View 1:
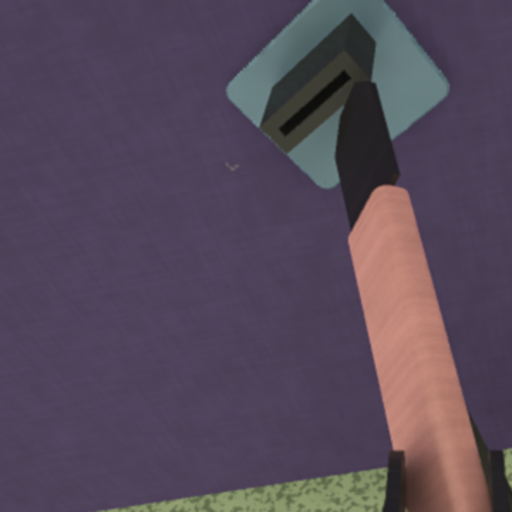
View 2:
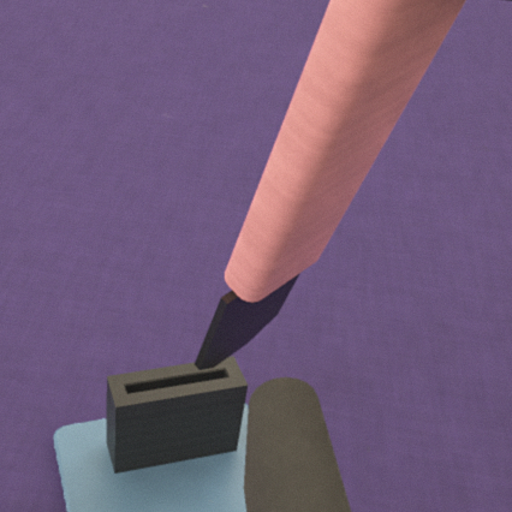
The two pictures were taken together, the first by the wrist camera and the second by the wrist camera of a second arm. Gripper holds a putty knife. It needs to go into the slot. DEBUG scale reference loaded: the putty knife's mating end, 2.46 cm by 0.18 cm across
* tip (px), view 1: (348, 99)
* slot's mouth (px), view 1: (314, 104)
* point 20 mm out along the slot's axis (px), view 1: (305, 141)
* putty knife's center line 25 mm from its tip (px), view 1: (366, 171)
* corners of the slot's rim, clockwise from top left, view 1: (278, 129), (344, 70), (351, 78), (285, 136)
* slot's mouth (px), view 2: (177, 380)
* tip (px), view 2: (229, 354)
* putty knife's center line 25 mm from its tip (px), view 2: (254, 302)
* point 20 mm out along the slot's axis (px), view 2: (182, 319)
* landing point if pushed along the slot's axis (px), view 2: (225, 380)
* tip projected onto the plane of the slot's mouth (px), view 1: (351, 84)
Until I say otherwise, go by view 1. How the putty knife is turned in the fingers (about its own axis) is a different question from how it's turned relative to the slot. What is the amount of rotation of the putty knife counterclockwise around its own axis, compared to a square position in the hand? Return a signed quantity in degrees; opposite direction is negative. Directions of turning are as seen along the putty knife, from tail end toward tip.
-27.7
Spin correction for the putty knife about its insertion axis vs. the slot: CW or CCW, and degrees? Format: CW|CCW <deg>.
CW 25.6
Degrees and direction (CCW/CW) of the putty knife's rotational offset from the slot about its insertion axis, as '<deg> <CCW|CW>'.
25.6 CCW
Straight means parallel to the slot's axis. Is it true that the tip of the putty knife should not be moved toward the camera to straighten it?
Yes
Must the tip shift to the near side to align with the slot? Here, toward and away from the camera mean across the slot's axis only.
no
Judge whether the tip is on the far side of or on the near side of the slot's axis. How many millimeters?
8 mm to the near side
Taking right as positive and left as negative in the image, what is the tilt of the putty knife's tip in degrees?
-16.6°
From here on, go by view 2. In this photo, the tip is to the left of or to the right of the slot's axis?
right
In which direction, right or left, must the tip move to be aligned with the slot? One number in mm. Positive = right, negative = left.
-12
